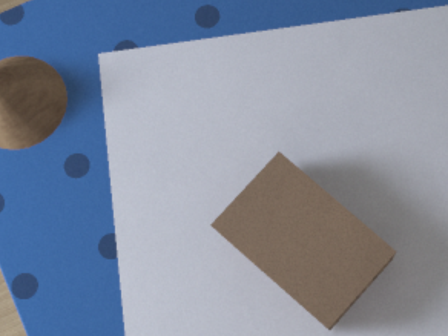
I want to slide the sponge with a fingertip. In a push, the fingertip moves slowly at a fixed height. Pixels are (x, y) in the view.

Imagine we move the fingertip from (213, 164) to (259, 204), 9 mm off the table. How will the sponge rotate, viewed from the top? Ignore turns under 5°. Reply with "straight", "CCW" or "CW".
straight
